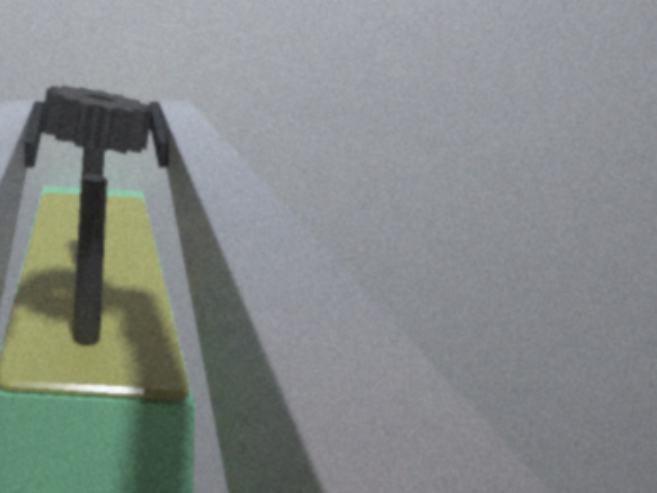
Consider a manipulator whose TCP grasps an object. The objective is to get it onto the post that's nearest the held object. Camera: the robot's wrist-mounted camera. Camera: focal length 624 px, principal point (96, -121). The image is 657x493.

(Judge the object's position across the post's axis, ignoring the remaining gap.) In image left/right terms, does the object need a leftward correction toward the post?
No
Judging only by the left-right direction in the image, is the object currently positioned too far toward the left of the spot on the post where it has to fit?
Yes
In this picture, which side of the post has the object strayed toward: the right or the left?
It has strayed toward the left.
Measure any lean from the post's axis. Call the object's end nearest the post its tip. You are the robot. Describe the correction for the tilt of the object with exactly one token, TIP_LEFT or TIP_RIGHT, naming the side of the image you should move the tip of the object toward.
TIP_RIGHT
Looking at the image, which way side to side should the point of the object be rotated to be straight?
Right
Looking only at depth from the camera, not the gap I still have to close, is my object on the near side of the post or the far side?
It's on the near side.
